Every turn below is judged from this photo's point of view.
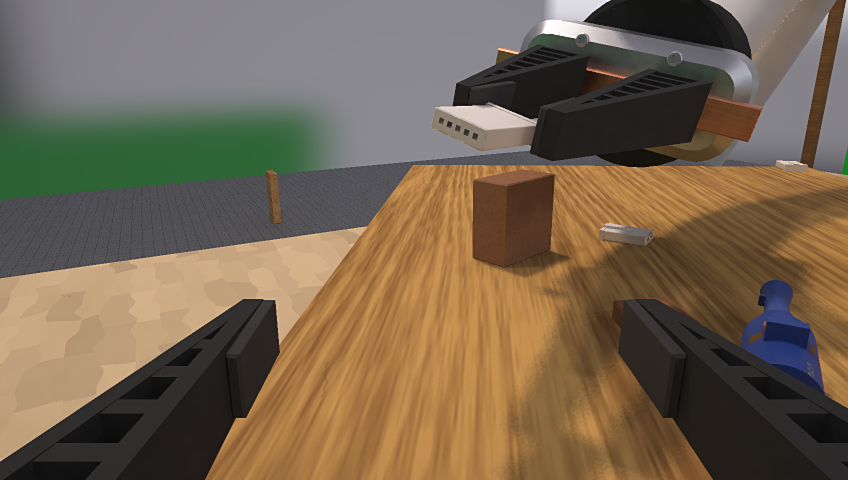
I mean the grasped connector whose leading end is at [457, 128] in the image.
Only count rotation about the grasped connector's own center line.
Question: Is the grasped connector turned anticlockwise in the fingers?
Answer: No
